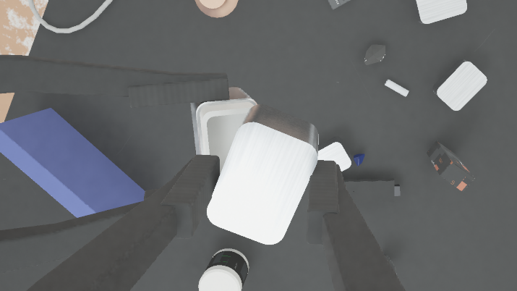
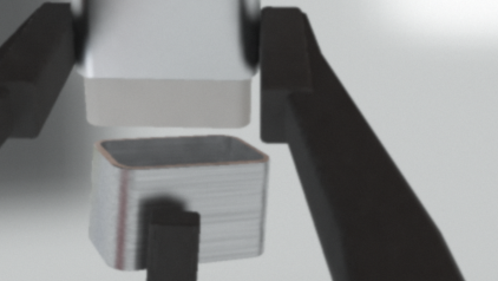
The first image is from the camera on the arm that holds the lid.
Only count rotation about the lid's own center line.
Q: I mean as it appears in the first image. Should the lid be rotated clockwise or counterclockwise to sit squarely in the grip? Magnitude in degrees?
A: 21 degrees counterclockwise

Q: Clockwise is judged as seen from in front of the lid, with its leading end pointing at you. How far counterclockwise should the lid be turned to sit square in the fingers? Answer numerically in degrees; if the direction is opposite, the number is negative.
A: -21
